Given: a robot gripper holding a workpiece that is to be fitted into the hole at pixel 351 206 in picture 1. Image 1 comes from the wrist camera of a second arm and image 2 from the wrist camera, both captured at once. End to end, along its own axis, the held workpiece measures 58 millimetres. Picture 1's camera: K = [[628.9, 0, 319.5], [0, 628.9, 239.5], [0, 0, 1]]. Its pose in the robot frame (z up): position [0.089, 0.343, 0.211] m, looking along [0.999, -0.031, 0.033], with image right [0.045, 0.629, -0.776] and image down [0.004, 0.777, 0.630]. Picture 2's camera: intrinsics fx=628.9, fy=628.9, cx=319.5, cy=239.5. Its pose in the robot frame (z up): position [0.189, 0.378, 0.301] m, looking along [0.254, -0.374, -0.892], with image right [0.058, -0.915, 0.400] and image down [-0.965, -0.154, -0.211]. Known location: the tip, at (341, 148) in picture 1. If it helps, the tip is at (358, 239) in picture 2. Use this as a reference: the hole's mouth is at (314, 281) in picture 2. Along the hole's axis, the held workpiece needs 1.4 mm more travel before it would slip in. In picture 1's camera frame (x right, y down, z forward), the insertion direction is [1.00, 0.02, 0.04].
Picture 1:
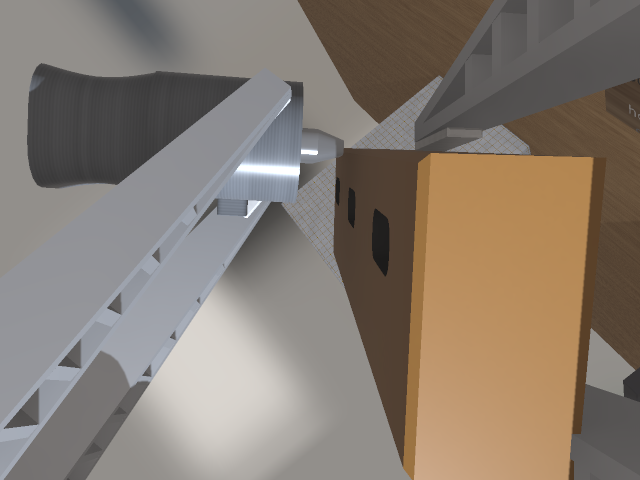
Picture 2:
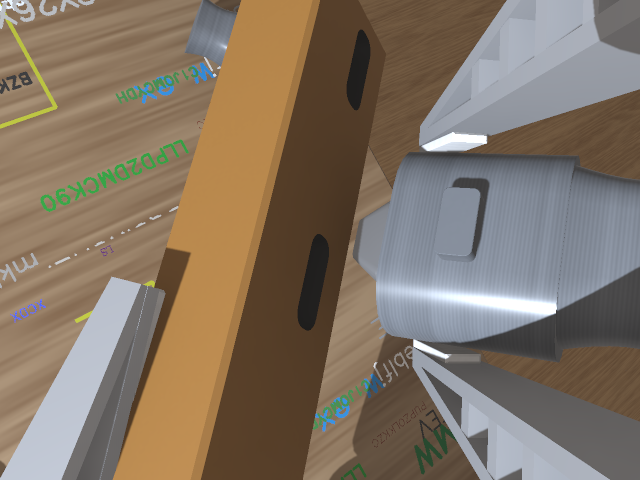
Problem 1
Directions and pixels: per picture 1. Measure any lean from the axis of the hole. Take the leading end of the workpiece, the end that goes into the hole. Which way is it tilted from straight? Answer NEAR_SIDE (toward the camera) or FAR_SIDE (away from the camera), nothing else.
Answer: FAR_SIDE
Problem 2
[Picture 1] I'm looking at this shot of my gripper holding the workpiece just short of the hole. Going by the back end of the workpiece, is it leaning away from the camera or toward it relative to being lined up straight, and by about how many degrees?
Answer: Toward the camera, 3°
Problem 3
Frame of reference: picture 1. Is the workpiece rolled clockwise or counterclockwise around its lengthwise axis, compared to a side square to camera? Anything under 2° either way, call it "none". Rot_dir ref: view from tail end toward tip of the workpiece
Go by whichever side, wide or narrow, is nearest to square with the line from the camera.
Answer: Counterclockwise
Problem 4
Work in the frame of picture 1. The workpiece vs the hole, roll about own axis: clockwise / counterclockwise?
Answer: Counterclockwise
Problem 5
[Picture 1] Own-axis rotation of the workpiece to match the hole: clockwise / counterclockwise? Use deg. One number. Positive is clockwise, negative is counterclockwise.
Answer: +5
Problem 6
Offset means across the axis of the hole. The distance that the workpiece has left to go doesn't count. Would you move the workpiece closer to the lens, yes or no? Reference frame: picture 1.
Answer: Yes
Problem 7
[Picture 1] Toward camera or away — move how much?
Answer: 12 mm toward the camera.
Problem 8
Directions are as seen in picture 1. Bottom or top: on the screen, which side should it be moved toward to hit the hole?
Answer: bottom
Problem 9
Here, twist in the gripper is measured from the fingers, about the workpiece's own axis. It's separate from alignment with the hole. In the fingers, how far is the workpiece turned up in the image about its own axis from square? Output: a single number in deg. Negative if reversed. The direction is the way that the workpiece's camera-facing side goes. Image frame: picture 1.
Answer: -17
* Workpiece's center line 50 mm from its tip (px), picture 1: (94, 132)
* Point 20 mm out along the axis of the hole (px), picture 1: (246, 204)
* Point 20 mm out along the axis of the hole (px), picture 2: (430, 288)
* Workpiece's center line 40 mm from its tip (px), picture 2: (591, 260)
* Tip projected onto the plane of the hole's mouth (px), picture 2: (351, 239)
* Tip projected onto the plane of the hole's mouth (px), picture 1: (348, 149)
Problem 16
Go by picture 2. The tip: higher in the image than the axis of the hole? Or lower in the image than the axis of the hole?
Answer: Higher
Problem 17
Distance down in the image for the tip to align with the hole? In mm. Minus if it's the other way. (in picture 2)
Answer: +8
